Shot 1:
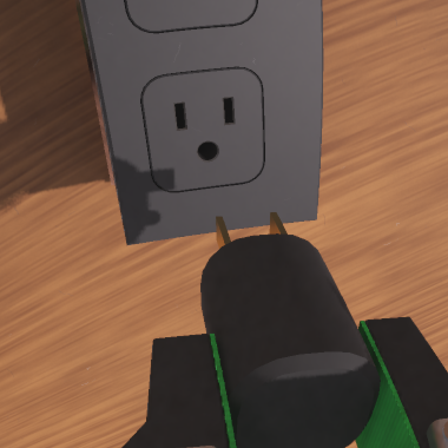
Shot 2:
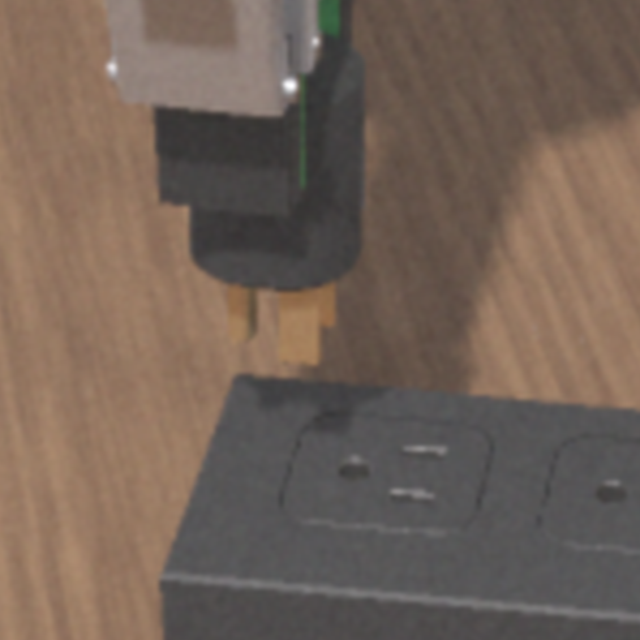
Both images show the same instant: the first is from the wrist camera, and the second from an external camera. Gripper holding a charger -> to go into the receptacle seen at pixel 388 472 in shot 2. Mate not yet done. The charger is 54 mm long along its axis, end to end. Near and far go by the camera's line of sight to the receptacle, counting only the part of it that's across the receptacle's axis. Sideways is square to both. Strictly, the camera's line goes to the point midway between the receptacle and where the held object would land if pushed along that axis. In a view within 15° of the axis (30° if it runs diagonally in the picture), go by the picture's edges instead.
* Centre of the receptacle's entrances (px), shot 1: (206,131)
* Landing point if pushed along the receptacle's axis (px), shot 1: (218,190)
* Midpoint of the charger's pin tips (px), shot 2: (277,339)
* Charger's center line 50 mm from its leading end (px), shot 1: (300,404)
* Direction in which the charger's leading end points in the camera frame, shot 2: [-0.11, 0.86, 0.50]
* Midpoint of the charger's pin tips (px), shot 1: (245,243)
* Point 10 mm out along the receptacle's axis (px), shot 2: (387,426)
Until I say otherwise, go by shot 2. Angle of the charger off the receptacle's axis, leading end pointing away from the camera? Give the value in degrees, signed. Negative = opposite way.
-4
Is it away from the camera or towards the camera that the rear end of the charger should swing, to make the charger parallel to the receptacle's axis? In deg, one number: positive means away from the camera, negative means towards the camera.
-4
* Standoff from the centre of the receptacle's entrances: 28.0 mm
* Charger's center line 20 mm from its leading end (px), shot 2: (277,238)
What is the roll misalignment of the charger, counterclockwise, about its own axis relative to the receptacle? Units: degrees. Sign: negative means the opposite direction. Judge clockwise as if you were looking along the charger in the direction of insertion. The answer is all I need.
-1
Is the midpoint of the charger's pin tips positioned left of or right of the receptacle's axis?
Left
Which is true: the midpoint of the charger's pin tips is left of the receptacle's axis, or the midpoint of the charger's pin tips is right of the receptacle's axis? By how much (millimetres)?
Left, 18.2 mm
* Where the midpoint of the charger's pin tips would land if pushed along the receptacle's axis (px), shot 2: (281,470)
